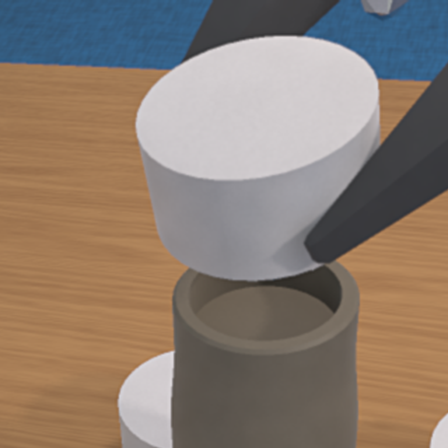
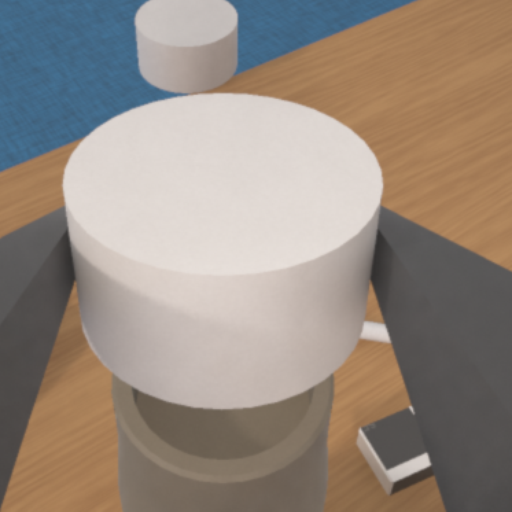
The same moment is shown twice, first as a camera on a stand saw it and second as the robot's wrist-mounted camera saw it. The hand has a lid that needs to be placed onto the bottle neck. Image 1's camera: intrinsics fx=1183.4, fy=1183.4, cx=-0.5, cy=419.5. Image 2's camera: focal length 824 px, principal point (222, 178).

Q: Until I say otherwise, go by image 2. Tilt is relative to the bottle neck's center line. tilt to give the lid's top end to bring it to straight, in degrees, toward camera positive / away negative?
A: +8°
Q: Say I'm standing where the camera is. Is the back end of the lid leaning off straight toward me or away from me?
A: Away
